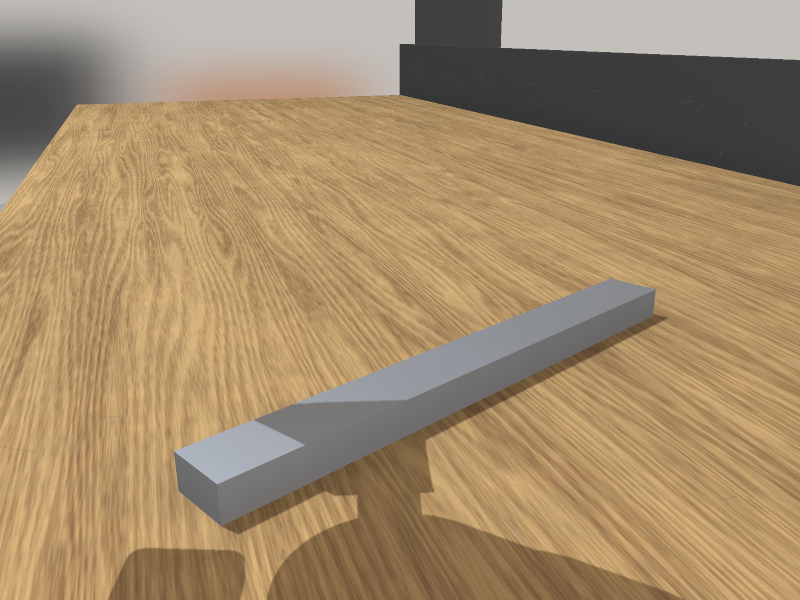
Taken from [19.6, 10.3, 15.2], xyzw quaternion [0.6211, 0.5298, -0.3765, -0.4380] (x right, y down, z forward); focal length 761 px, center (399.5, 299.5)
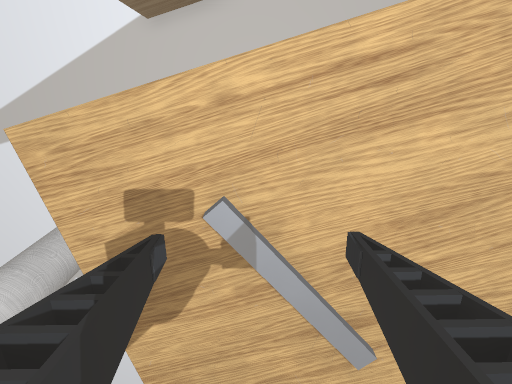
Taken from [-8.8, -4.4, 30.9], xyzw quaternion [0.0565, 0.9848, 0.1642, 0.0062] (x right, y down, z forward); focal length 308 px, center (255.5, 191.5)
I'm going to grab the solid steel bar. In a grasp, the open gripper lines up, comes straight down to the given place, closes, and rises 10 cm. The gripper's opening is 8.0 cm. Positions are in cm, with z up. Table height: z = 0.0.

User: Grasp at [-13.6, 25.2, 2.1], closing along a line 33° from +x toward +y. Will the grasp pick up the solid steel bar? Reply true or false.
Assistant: false
